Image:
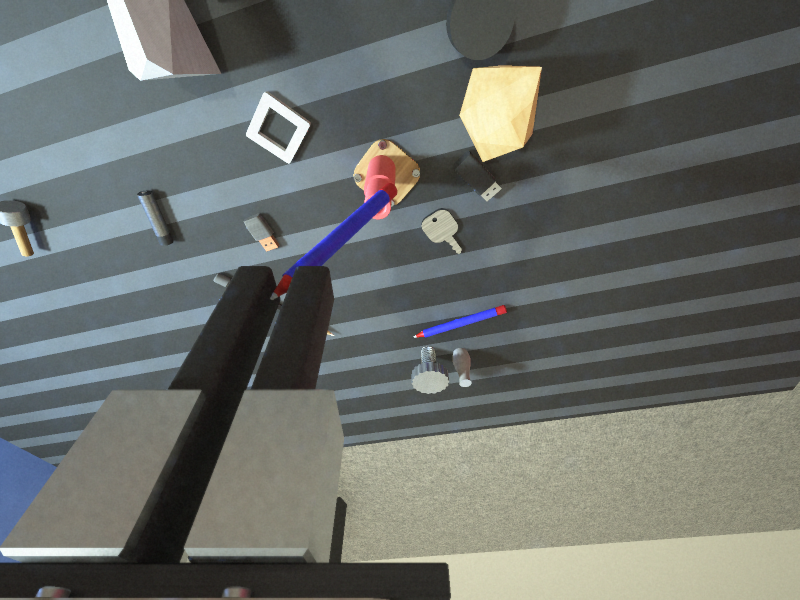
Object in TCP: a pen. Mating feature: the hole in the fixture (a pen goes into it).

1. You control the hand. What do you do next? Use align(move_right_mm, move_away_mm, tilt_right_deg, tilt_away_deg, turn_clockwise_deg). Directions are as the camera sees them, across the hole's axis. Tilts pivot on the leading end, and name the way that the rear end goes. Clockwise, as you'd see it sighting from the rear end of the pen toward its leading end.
align(-7.6, 13.8, 28, -10, 0)
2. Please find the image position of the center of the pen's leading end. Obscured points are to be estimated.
(391, 189)
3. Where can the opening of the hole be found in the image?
(377, 207)
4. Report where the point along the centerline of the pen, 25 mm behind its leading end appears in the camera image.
(368, 210)
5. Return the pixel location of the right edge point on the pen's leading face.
(396, 191)
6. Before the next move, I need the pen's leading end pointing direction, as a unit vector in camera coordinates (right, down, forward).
[0.48, -0.64, 0.60]
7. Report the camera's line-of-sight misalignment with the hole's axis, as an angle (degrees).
26
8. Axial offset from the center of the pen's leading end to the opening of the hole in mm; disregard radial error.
4.1 mm
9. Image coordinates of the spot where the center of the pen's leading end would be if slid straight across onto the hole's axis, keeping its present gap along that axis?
(377, 210)
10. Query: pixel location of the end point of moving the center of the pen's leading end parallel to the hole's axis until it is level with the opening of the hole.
(392, 186)
